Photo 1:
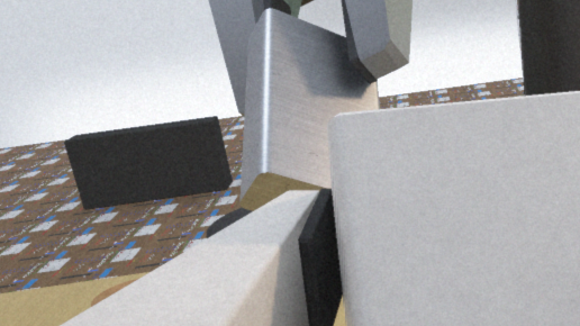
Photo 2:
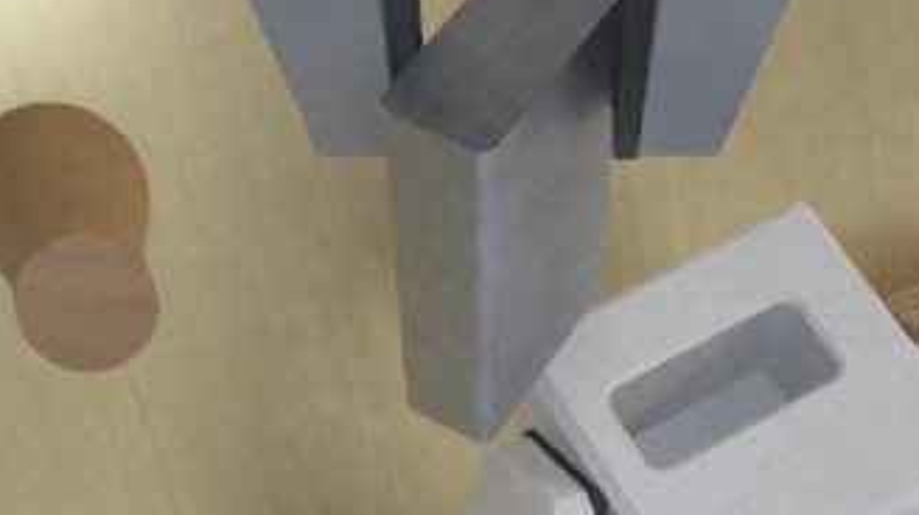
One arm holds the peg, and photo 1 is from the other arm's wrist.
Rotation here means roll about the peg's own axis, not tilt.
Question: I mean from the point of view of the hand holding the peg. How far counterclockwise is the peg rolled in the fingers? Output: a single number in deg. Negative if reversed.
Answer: -31
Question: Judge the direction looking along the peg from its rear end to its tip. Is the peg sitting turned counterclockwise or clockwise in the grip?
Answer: clockwise
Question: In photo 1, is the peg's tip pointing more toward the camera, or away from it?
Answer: toward
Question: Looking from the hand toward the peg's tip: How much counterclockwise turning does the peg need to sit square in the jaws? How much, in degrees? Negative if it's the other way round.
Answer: 31
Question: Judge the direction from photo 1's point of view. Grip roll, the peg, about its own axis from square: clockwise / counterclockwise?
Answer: counterclockwise
